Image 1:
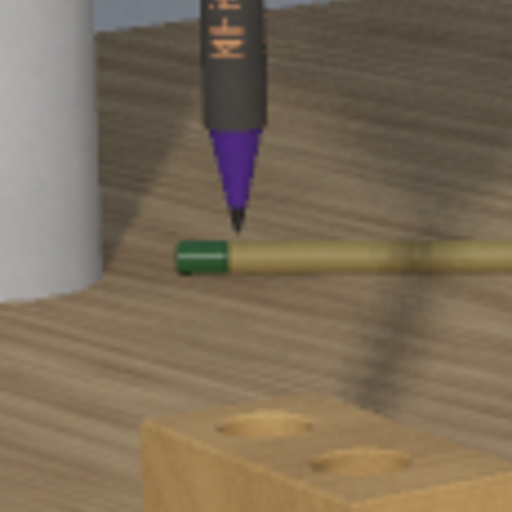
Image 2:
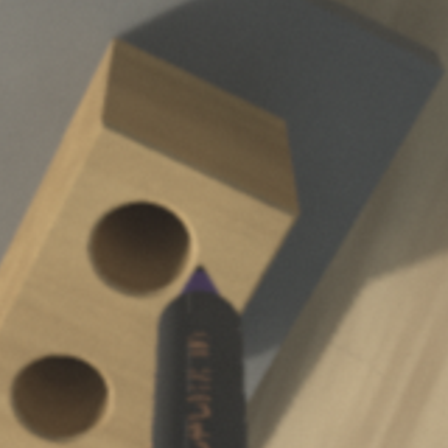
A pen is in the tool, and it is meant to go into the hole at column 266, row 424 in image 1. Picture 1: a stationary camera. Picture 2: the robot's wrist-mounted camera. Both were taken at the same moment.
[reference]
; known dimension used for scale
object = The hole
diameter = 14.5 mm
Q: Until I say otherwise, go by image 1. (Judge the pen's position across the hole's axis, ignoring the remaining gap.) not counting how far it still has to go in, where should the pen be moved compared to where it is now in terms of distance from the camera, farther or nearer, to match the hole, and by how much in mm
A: nearer, 12 mm

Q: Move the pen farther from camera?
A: No

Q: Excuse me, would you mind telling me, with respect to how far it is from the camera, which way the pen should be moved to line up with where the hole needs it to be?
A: Nearer the camera

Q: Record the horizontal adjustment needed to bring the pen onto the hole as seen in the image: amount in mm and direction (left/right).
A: 4 mm right

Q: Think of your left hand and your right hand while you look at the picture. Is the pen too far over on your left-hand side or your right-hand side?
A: It's too far over on the left-hand side.
